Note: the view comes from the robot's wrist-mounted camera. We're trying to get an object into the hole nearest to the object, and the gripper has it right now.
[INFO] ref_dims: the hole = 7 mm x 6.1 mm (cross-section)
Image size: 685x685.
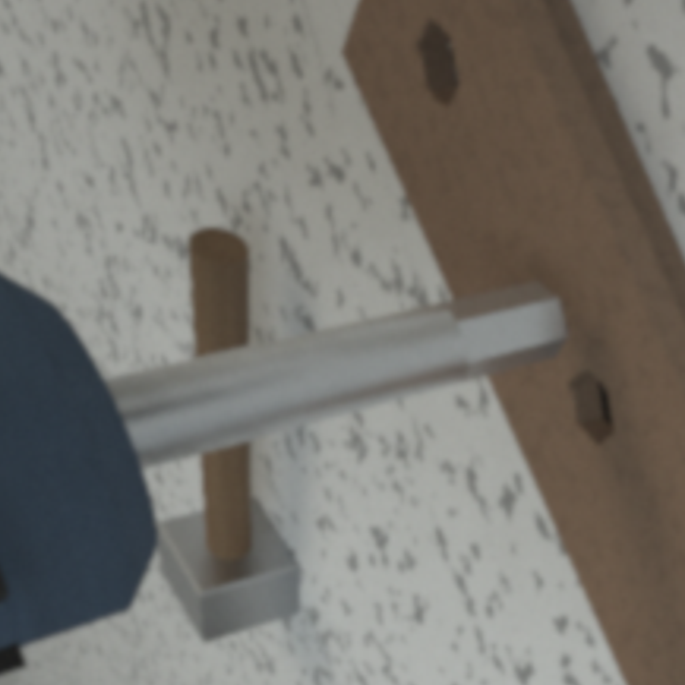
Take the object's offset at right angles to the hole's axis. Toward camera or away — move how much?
2.2 mm away from the camera.
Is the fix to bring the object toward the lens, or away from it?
Away from the lens, 2.2 mm.
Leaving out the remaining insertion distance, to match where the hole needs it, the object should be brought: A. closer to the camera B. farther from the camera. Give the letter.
B
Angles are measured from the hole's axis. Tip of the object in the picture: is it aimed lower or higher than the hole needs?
higher
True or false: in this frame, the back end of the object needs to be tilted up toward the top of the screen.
True
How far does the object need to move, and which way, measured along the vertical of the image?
8.0 mm toward the bottom
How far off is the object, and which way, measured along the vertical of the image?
8.0 mm toward the top
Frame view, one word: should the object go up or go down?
down
